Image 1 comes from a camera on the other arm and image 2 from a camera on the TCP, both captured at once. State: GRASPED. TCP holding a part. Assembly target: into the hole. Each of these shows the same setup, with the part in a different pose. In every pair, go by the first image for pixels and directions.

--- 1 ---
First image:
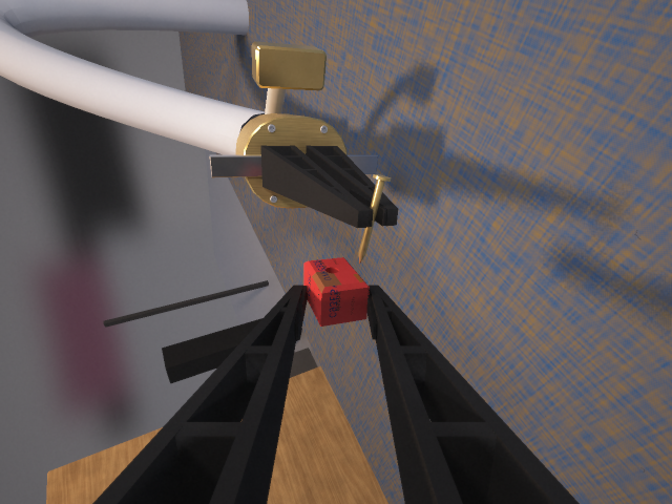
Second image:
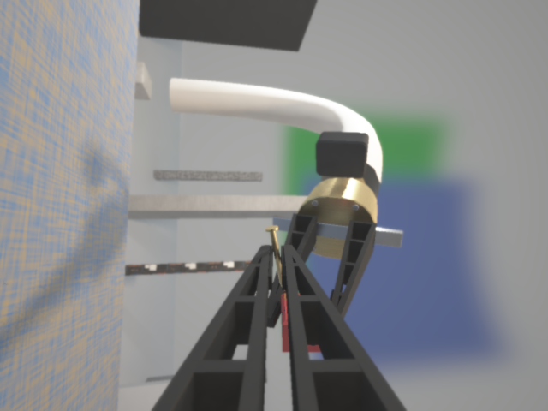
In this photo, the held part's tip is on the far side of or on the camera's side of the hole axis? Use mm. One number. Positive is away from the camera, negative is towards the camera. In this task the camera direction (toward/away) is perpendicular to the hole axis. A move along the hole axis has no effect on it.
-2.5
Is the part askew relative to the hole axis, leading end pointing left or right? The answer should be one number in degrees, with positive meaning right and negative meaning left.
-9
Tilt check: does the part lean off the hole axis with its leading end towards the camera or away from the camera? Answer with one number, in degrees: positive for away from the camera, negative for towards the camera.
-4
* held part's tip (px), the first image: (359,263)
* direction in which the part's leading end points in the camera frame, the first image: [-0.21, 0.92, 0.34]
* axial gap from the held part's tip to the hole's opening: 4.9 mm

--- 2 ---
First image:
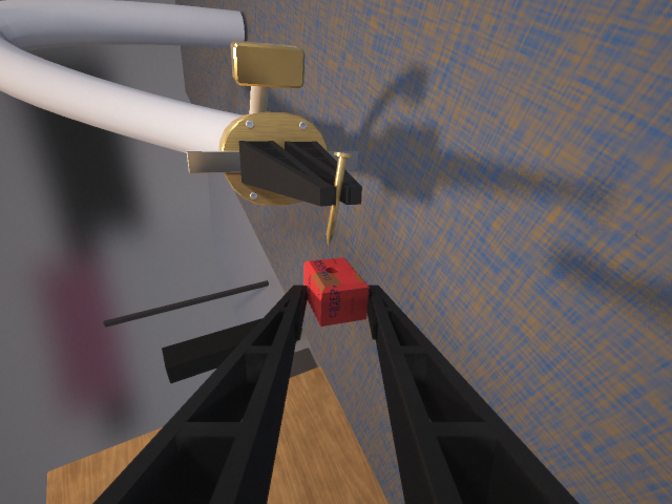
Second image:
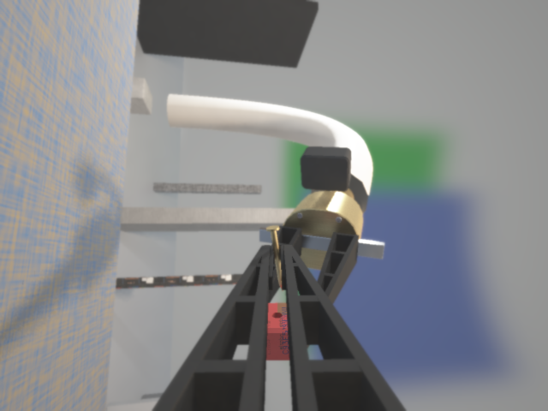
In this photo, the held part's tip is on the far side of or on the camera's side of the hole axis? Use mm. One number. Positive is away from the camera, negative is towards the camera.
-3.5
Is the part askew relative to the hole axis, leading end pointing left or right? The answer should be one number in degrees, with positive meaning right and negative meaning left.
-7
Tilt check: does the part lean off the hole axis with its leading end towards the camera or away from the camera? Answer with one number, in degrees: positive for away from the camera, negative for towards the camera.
-5
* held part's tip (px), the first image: (328,245)
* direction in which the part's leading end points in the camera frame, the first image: [-0.16, 0.94, 0.31]
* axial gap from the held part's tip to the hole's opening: 11.9 mm

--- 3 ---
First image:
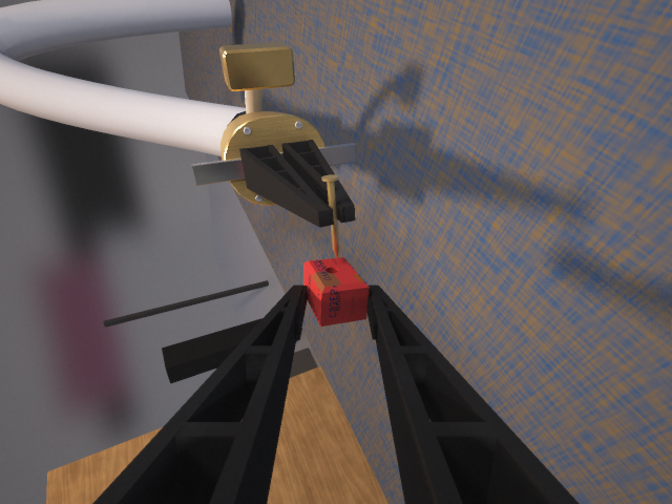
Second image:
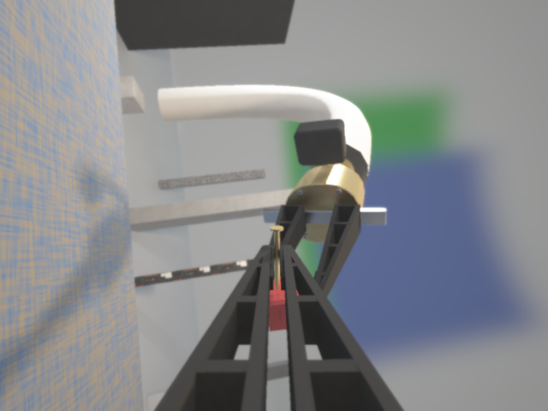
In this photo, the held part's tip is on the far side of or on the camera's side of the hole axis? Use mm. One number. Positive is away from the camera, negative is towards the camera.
7.0
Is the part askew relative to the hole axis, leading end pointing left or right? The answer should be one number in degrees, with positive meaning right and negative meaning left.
7
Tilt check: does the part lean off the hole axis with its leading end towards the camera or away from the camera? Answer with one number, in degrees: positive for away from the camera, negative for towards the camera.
3
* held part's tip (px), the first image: (336,258)
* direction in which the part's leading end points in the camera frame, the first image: [0.08, 0.90, 0.43]
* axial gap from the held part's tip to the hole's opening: 2.3 mm

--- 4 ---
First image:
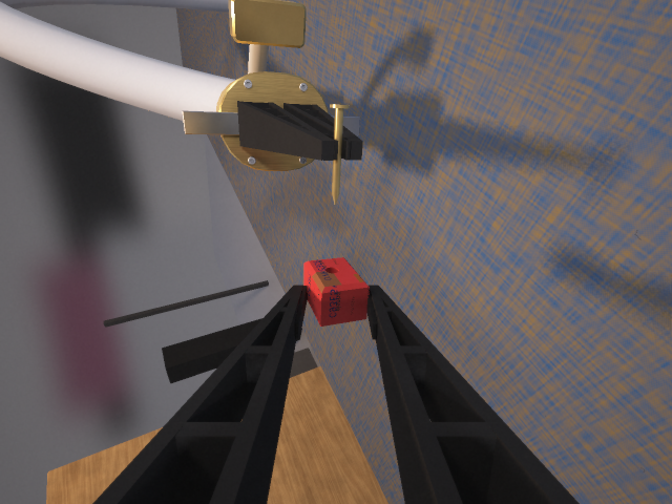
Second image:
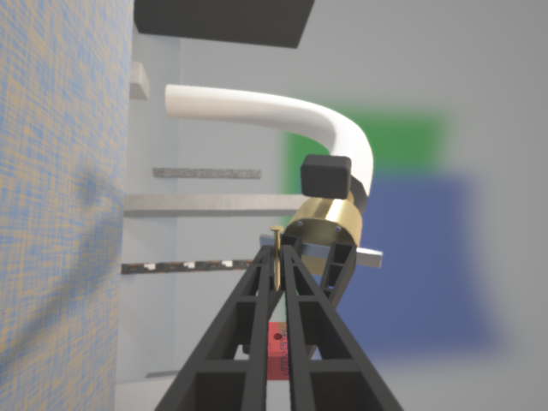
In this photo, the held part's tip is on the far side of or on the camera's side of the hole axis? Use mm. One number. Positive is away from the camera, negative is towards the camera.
0.0
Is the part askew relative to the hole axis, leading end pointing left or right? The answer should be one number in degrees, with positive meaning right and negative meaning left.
0
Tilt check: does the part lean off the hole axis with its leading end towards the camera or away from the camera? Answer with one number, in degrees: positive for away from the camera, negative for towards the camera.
0
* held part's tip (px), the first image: (335,204)
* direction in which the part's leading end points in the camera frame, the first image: [-0.04, 0.92, 0.40]
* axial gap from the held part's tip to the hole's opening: 27.0 mm

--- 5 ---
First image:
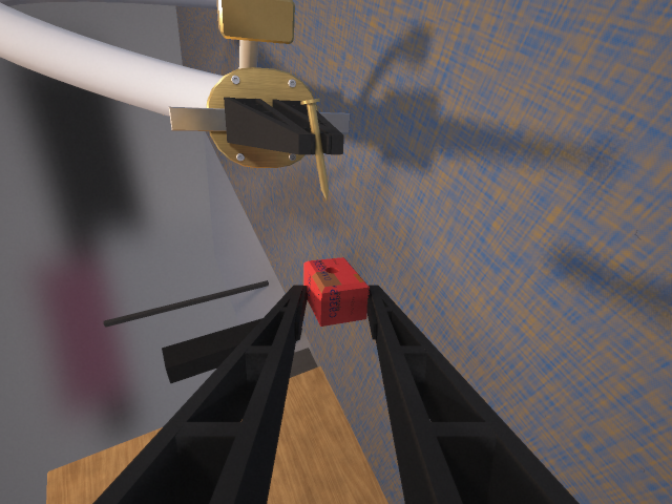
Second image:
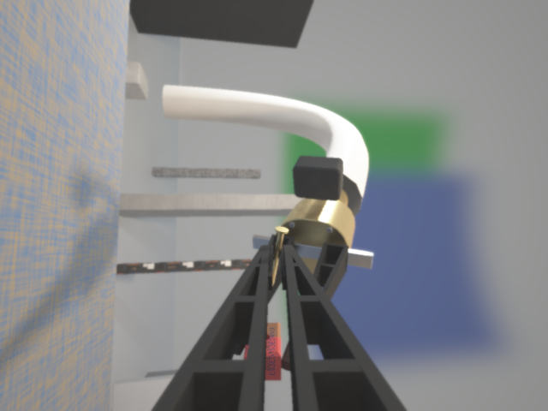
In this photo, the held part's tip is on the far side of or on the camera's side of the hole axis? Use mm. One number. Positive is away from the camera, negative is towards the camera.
-0.6
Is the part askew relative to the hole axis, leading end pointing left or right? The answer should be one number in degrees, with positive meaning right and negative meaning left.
11
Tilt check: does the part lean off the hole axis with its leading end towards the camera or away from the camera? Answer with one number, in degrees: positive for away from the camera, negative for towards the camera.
0
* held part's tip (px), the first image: (326,200)
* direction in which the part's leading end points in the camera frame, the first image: [0.15, 0.91, 0.39]
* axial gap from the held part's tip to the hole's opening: 28.7 mm

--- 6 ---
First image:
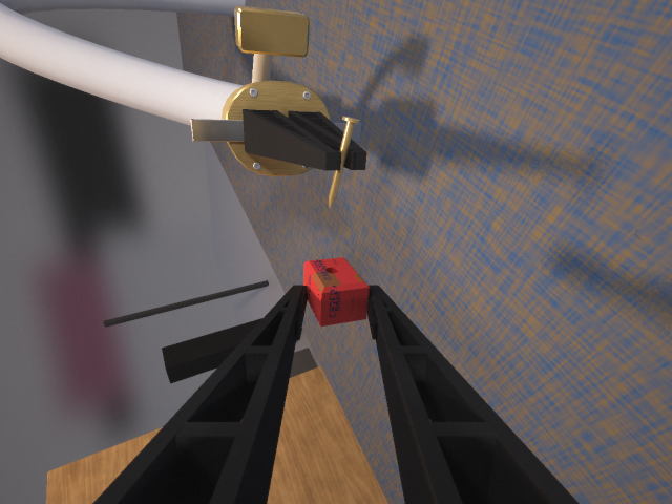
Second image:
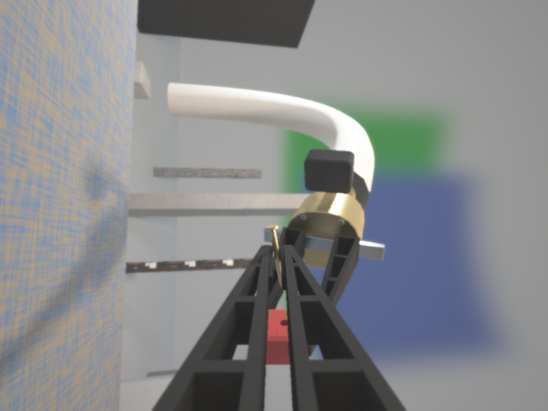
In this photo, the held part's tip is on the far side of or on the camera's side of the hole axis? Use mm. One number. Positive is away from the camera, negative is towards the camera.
7.1
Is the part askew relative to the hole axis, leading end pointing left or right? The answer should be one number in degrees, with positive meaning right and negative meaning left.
-11
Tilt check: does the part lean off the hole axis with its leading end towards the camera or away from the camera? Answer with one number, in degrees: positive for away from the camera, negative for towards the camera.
2
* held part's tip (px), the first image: (329,208)
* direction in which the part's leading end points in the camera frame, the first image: [-0.24, 0.88, 0.42]
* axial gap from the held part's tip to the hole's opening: 23.4 mm
